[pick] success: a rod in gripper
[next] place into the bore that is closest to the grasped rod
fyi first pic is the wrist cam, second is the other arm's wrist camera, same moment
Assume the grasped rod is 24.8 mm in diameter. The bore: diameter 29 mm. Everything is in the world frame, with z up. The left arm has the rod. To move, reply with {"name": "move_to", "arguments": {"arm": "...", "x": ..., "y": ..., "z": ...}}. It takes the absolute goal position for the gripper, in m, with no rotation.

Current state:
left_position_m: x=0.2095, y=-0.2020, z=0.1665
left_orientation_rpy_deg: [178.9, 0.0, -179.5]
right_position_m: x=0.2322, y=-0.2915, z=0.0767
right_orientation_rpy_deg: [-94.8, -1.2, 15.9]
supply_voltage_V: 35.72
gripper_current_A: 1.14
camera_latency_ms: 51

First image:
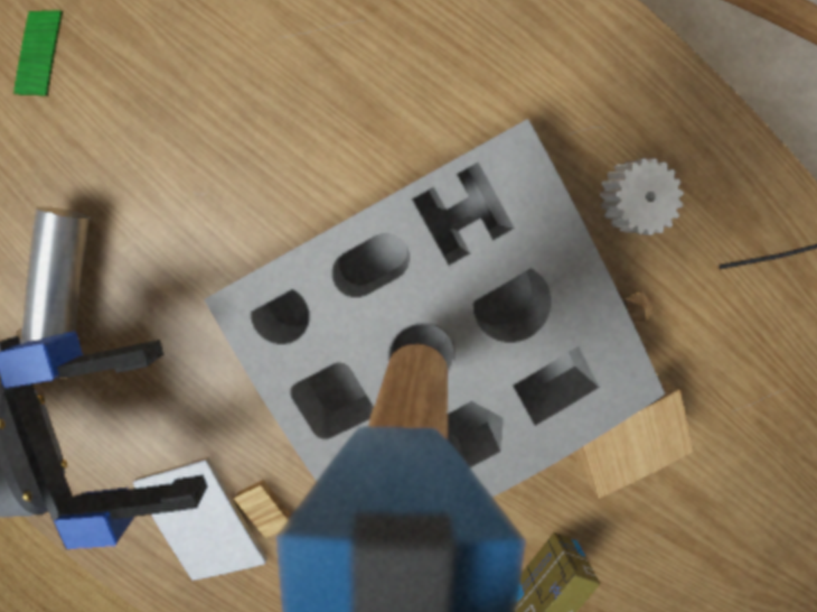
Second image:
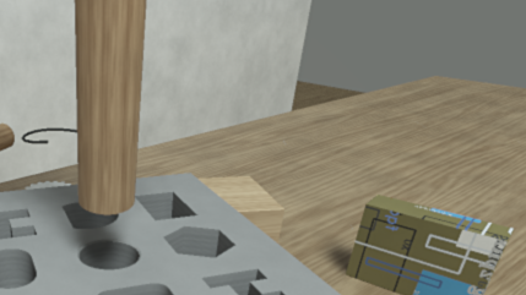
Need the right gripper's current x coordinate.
0.2322

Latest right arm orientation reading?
[-94.8, -1.2, 15.9]

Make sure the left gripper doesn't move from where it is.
{"name": "move_to", "arguments": {"arm": "left", "x": 0.2095, "y": -0.2020, "z": 0.1665}}
